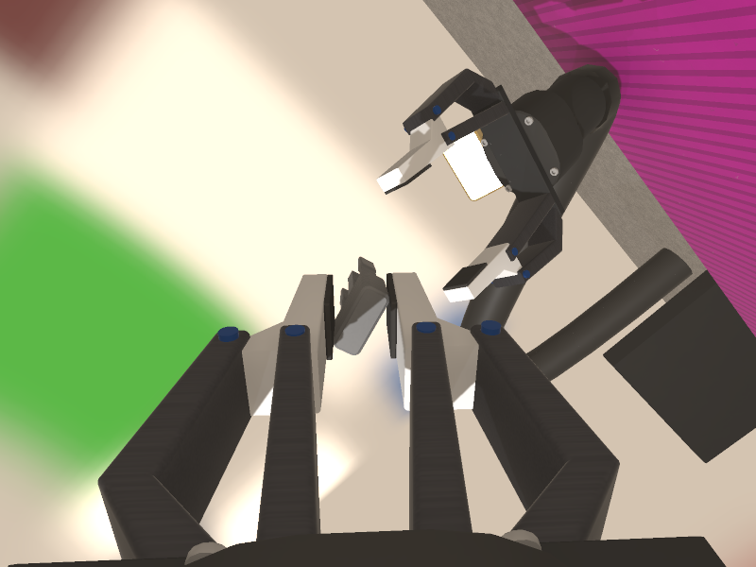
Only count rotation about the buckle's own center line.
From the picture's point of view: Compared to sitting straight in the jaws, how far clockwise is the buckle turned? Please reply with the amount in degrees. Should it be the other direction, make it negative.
29
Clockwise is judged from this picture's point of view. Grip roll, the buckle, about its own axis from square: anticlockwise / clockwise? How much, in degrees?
clockwise, 29°
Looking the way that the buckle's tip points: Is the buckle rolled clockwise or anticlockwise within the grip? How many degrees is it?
clockwise, 29°
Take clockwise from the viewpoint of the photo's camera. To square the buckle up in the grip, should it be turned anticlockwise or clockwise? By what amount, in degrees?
anticlockwise, 29°
